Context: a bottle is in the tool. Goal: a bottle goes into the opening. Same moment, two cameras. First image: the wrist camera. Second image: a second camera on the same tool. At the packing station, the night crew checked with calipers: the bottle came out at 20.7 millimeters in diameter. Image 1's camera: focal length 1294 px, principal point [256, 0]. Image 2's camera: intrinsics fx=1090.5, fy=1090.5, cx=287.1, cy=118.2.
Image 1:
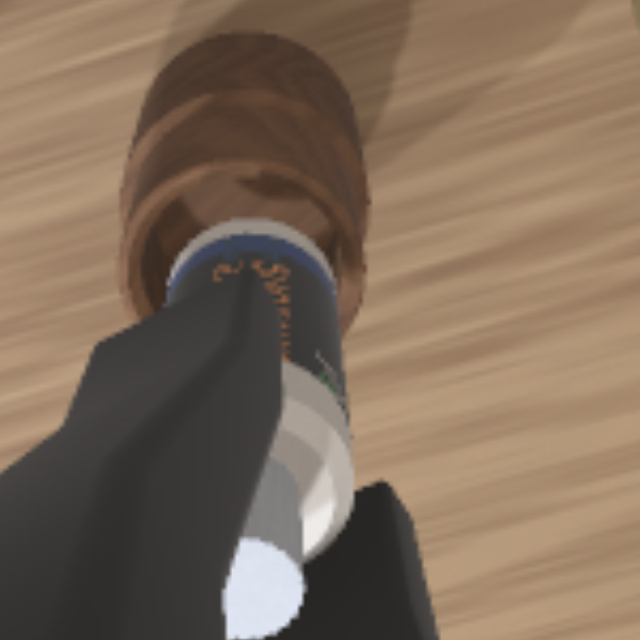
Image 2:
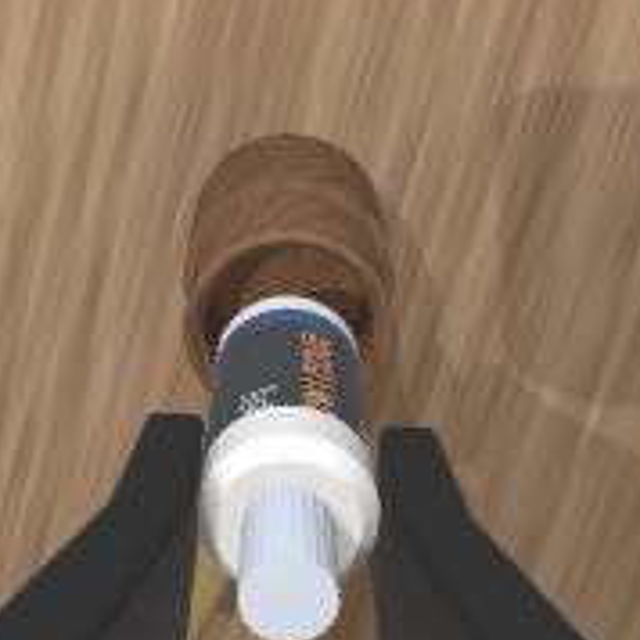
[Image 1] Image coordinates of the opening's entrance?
[241, 275]
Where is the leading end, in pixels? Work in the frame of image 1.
[252, 287]
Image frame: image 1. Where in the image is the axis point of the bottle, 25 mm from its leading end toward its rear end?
[248, 402]
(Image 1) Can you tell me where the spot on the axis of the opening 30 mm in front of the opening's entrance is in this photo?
[235, 410]
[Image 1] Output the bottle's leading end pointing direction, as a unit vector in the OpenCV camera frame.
[0.01, -0.27, 0.96]
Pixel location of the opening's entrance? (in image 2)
[288, 332]
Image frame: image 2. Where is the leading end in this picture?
[287, 355]
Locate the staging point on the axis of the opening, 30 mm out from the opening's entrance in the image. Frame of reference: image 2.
[289, 438]
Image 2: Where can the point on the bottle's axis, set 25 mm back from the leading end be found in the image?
[287, 448]
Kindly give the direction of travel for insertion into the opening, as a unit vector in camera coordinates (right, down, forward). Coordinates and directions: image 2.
[0.00, -0.25, 0.97]
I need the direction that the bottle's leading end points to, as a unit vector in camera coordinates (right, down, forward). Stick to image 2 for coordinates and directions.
[0.00, -0.25, 0.97]
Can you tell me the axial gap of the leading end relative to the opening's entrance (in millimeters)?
4.6 mm
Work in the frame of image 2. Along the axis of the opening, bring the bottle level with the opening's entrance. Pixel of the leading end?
[287, 341]
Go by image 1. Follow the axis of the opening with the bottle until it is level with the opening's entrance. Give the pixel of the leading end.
[252, 270]
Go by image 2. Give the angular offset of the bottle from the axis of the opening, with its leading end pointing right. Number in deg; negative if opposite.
0
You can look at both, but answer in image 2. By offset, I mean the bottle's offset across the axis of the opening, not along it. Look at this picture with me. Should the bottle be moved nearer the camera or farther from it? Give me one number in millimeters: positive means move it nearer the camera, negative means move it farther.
+1.6 mm
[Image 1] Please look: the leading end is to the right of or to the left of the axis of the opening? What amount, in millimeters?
right, 1.4 mm
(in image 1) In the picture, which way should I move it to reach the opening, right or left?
left
